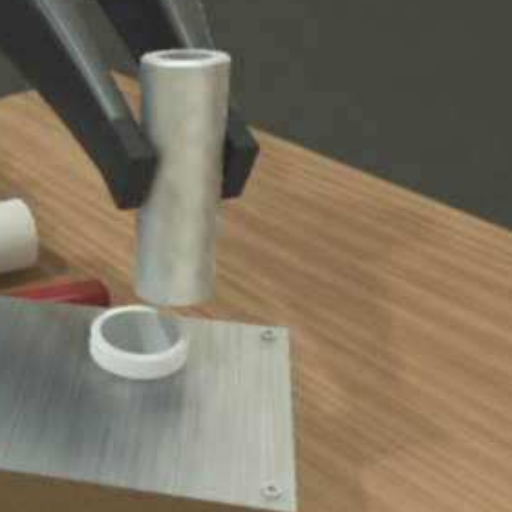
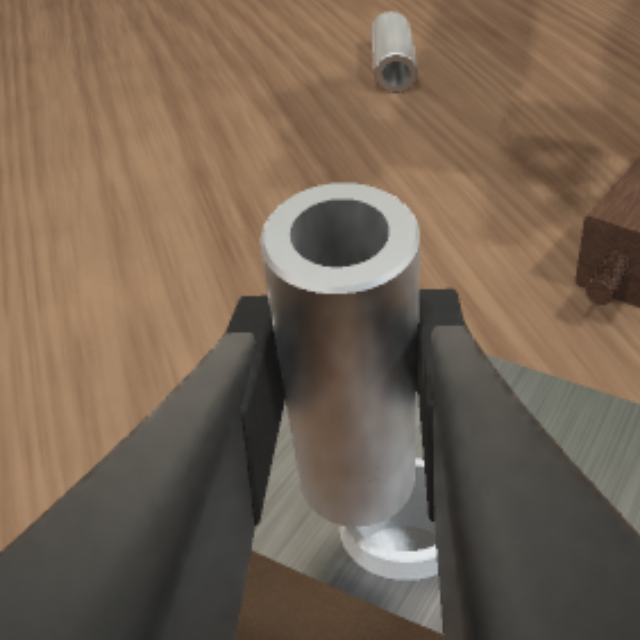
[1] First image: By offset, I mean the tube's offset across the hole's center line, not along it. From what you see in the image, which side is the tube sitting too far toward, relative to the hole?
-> The right

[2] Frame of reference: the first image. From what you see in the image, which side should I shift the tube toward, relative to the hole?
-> The left

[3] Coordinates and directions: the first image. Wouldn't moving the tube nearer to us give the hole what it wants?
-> Yes

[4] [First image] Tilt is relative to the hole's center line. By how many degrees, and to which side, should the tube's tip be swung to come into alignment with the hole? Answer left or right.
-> 4 degrees, left

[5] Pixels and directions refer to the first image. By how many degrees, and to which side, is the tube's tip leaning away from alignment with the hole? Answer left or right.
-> 4 degrees, right

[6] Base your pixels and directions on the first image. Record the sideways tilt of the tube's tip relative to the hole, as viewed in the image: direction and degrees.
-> Right, 4°

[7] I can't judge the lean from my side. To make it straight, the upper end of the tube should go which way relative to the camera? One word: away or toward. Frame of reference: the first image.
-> toward
